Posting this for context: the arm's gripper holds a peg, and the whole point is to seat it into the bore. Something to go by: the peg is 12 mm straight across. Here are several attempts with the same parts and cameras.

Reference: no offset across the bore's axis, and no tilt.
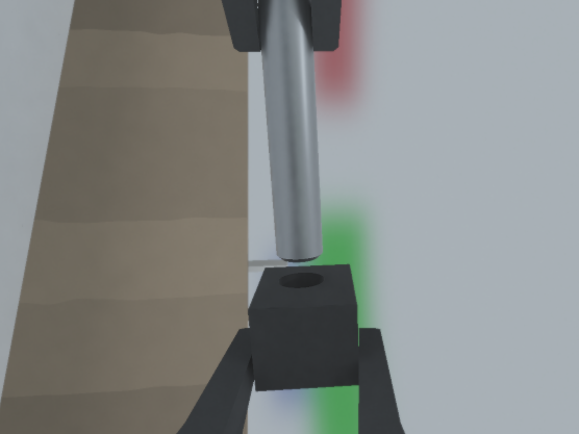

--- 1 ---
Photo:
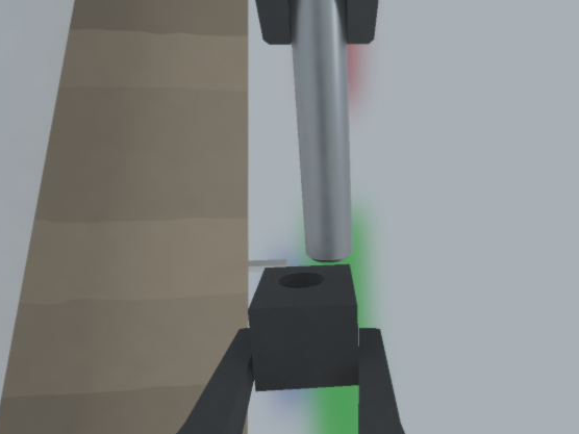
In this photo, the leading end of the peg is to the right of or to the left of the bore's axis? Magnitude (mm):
Right, 7.6 mm
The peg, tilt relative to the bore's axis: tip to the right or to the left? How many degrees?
Right, 0.6 degrees
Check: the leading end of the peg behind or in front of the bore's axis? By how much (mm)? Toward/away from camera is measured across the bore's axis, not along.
In front, 2.2 mm
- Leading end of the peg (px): (329, 255)
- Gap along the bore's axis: 6.9 mm

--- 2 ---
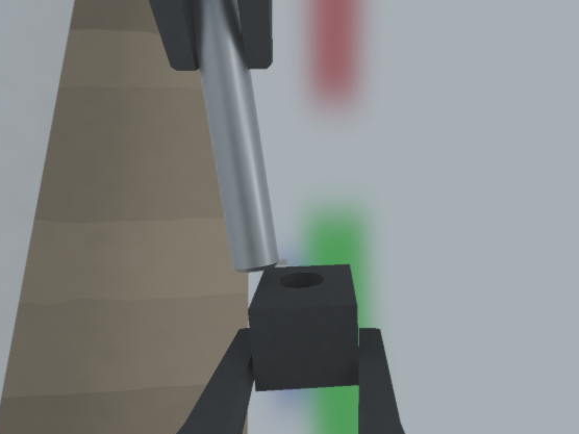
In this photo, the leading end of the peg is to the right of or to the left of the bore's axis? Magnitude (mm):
Left, 11.3 mm
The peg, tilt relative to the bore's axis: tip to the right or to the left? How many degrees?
Right, 4.3 degrees
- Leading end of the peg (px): (256, 268)
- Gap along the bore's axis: 3.8 mm

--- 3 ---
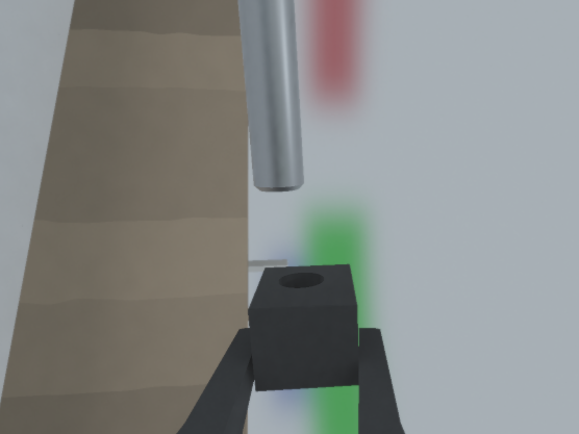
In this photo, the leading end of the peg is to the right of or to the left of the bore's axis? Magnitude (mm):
Left, 4.0 mm
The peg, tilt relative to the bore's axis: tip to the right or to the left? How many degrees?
0.0 degrees
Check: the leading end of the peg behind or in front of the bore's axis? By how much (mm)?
In front, 3.5 mm
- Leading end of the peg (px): (279, 189)
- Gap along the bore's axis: 24.7 mm

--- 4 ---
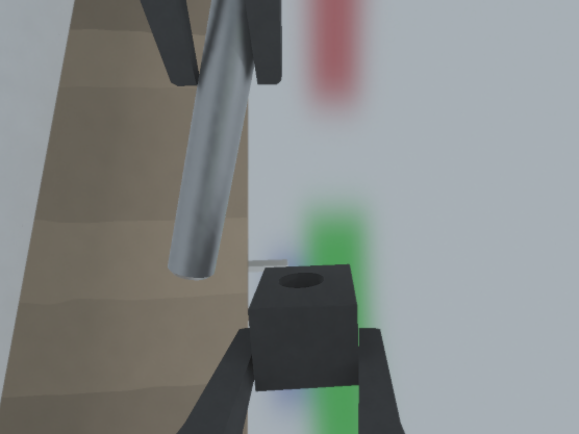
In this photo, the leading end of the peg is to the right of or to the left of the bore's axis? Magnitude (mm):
Left, 28.3 mm
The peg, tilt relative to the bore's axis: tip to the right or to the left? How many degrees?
Left, 15.9 degrees
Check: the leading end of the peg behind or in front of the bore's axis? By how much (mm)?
Behind, 10.3 mm
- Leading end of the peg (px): (190, 273)
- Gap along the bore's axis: 1.7 mm

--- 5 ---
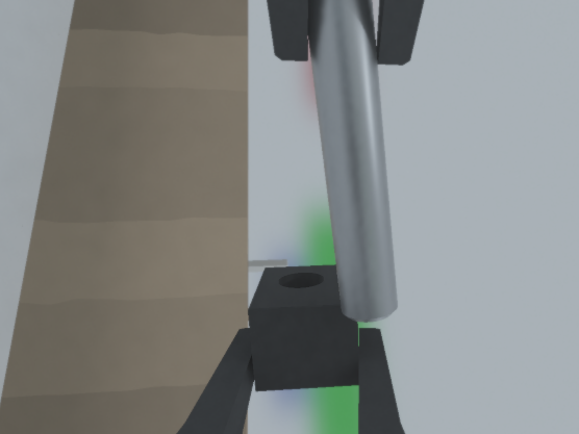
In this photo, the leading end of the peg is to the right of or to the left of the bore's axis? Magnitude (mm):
Right, 15.8 mm
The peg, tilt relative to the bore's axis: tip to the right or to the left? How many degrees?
Right, 4.6 degrees
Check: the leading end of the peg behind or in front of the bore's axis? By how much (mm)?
In front, 25.4 mm
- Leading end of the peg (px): (370, 312)
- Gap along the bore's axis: 1.0 mm

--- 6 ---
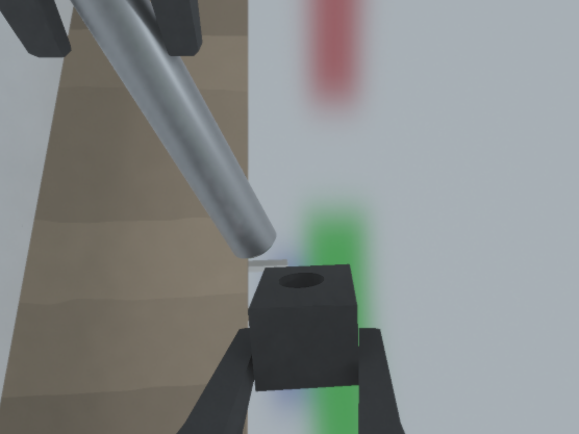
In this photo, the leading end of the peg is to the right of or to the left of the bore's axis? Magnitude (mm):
Left, 10.7 mm
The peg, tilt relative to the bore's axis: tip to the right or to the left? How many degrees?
Right, 20.5 degrees
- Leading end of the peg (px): (257, 245)
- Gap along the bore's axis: 9.7 mm

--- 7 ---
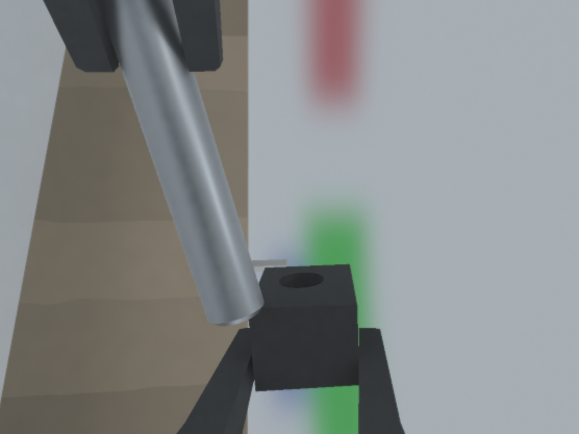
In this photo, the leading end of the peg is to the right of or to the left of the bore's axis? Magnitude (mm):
Left, 15.2 mm
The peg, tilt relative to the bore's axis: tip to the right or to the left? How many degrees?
Right, 11.4 degrees
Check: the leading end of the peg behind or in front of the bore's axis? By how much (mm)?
In front, 22.2 mm
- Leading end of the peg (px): (237, 315)
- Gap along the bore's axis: 1.1 mm
